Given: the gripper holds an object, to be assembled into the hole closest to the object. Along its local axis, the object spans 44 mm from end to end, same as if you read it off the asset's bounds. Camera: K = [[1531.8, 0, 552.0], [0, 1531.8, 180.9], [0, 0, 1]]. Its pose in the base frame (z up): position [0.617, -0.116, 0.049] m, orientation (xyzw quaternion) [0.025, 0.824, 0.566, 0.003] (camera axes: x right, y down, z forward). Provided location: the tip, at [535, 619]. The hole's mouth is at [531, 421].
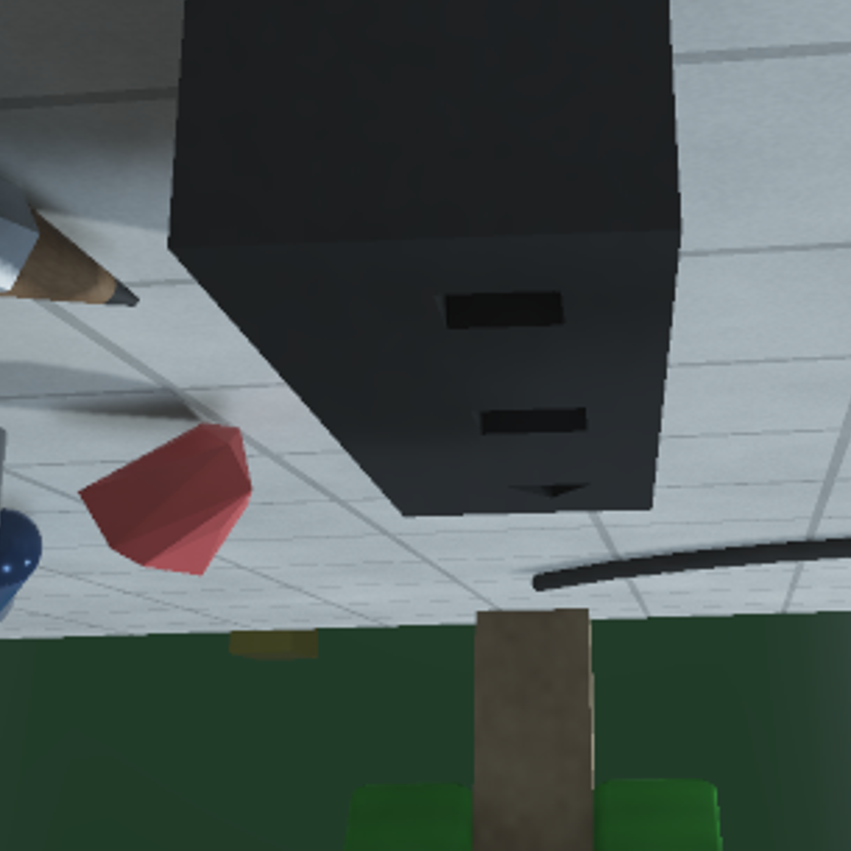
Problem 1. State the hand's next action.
Tilt the object's rear end 5 deg away from the camera, pivoting on its tip. Shift the object 4 mm away from the camera. Then push it straight in.
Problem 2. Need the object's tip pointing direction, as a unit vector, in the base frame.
[-0.01, 0.09, -1.00]
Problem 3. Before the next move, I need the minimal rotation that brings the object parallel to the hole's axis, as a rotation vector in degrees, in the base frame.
[-5, 0, 0]
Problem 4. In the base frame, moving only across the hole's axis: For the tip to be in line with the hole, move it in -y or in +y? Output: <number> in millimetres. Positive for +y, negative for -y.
+3
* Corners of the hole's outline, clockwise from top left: [471, 411], [585, 407], [588, 431], [481, 434]
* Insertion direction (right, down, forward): [-0.02, -0.93, 0.36]
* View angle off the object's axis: 80 deg
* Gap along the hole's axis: 14 mm
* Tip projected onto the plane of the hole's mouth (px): [531, 411]
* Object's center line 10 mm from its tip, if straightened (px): [537, 778]
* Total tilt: 5 deg
